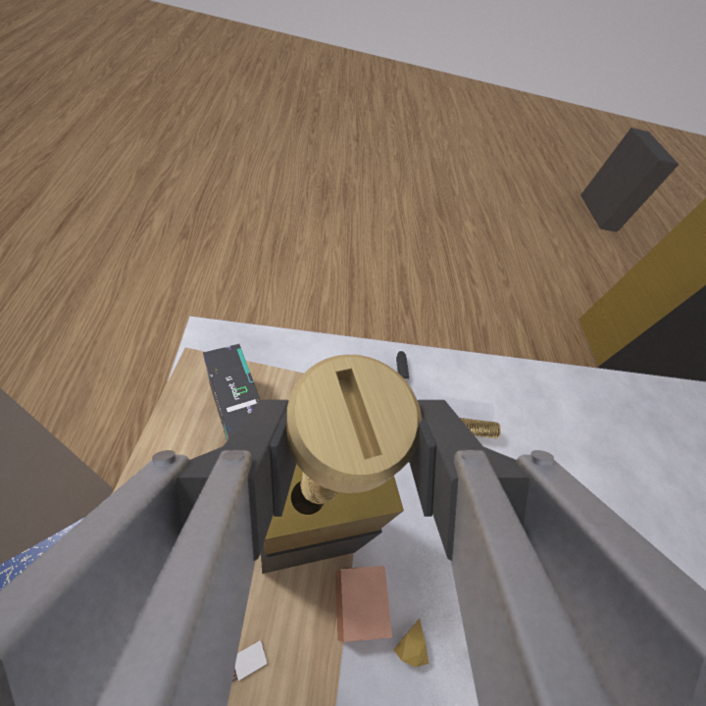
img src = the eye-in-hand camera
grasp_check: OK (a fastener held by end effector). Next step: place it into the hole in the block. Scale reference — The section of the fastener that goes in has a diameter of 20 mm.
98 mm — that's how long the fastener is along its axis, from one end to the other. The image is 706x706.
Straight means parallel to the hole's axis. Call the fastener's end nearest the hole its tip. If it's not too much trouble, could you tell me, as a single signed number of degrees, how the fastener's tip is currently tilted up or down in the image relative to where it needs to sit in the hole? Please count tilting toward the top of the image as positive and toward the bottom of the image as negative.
+5°

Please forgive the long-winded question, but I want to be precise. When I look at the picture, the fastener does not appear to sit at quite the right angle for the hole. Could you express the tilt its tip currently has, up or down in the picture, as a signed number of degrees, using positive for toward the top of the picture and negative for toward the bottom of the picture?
+5°

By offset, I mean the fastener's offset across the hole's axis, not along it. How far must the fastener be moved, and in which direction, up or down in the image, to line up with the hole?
5 mm up

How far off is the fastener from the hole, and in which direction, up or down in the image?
5 mm down

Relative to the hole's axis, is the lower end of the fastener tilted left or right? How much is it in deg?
Right, 1°

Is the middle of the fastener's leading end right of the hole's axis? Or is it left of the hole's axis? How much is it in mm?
Right, 2 mm

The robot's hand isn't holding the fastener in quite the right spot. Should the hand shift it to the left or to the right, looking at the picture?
It should shift it to the left.

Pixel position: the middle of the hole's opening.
x=308, y=496

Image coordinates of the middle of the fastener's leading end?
x=320, y=483

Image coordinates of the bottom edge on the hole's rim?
x=307, y=514

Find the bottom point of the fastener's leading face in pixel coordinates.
x=319, y=502

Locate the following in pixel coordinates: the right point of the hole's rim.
x=325, y=497

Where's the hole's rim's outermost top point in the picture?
x=309, y=479

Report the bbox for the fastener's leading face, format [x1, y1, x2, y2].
[301, 464, 338, 502]

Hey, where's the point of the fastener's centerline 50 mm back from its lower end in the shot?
x=334, y=456

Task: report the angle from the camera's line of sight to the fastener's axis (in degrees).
12°

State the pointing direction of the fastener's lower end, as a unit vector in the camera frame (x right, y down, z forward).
[-0.18, 0.49, 0.85]

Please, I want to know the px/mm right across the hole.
1.7

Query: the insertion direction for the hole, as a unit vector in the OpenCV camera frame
[-0.19, 0.57, 0.80]

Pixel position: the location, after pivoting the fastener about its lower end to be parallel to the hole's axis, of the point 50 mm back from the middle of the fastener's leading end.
x=336, y=445

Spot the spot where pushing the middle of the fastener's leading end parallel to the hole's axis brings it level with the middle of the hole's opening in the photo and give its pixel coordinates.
x=310, y=505
